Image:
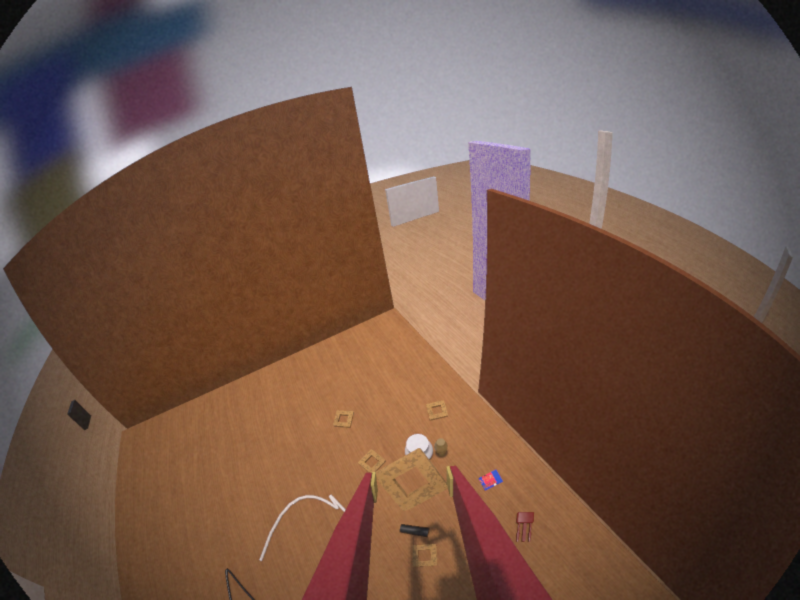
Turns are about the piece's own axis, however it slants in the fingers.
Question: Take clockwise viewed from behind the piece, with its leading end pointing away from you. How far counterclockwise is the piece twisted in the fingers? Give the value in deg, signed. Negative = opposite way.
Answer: +29
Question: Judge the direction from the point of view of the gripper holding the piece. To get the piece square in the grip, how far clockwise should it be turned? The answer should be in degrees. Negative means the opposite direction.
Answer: +29
